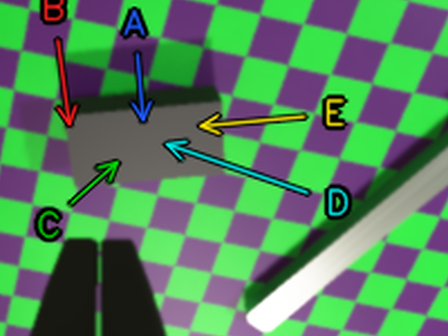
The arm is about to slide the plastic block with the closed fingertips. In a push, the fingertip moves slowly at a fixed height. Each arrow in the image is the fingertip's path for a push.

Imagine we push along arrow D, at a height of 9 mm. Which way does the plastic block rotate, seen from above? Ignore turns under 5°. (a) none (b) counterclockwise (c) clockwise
a
